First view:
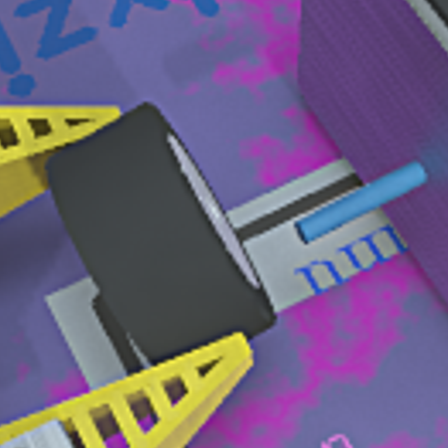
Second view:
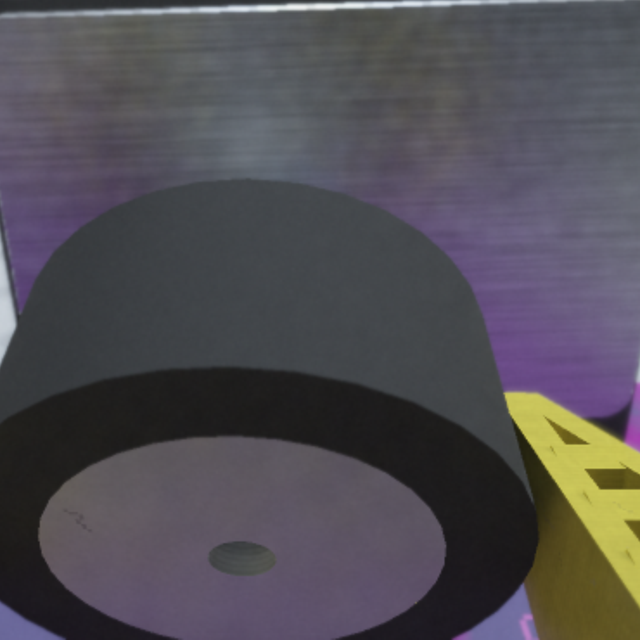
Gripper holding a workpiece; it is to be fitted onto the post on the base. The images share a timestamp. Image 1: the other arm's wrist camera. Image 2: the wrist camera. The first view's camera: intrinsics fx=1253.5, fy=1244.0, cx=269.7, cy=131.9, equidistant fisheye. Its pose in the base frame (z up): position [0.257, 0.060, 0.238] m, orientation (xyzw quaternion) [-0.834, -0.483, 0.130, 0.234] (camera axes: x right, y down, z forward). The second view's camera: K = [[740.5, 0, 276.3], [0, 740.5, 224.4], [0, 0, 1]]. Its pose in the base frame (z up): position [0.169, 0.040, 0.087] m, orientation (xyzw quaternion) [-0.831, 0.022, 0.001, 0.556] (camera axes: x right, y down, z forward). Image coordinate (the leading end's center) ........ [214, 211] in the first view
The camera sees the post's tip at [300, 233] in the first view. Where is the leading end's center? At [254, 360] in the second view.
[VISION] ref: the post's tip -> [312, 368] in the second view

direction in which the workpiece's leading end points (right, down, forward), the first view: [0.87, -0.50, 0.00]
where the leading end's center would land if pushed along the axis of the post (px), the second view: [253, 295]
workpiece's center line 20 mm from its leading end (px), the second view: [242, 557]
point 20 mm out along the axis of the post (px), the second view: [328, 485]
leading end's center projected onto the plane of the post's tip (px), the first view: [282, 177]

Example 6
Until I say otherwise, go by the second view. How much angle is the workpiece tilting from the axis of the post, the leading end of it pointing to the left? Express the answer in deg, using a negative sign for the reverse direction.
-5

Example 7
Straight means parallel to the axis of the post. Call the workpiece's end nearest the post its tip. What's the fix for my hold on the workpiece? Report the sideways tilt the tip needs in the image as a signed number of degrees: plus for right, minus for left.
-5°
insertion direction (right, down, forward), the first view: [0.87, -0.42, 0.26]

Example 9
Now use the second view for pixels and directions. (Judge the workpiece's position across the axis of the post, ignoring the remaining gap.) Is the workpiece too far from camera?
No

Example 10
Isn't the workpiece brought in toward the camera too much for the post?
Yes

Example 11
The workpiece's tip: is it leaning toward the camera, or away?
toward
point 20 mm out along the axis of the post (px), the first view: [202, 283]
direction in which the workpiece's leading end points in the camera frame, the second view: [0.03, -0.62, 0.79]
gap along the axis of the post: 13.6 mm
